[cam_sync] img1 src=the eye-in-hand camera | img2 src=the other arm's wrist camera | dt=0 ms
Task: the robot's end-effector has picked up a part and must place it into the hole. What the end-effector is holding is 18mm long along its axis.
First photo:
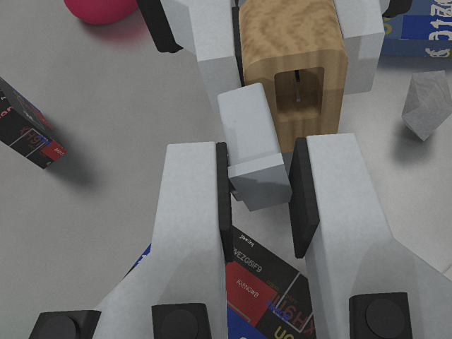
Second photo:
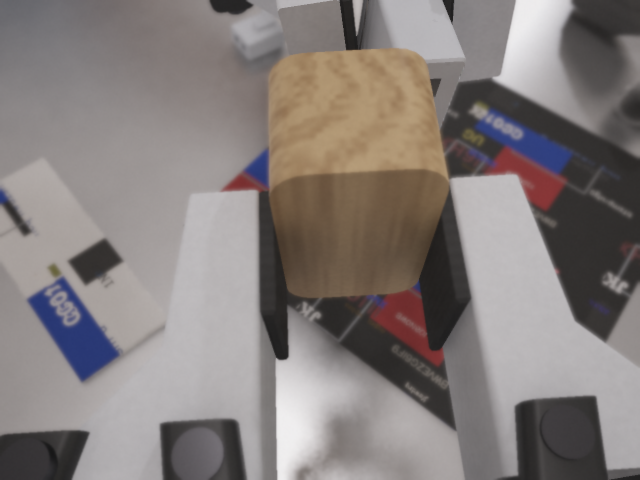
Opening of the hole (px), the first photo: (299, 96)
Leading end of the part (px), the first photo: (247, 110)
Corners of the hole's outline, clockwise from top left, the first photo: (273, 73), (324, 65), (320, 117), (278, 122)
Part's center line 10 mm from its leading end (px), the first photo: (256, 153)
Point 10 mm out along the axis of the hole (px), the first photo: (306, 139)
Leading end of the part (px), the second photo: (420, 105)
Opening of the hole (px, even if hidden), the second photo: (341, 120)
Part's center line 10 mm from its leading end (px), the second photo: (402, 51)
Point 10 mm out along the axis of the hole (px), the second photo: (336, 62)
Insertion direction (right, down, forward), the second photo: [0.05, 0.89, -0.46]
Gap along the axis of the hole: 1.6 mm
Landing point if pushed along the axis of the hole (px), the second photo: (421, 115)
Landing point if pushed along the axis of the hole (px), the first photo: (246, 103)

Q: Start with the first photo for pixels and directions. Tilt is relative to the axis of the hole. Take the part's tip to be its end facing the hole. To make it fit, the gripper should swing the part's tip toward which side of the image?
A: Right

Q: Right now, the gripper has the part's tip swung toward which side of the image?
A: Left

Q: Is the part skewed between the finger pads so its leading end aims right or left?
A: Left

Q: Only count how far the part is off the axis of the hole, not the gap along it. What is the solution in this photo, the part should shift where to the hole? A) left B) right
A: B

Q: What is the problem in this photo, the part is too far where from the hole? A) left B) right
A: A

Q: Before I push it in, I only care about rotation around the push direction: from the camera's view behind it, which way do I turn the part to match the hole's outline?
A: Clockwise

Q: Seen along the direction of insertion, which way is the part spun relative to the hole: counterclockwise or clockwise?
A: It's spun counterclockwise.

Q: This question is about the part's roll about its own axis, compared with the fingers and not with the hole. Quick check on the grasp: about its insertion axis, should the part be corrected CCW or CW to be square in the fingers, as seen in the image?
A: CW

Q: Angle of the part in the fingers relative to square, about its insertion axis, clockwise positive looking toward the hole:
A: -12.4°

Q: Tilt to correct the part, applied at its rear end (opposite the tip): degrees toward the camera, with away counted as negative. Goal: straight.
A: 1.7°

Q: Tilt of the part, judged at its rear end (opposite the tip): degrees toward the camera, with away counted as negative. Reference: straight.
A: -1.7°
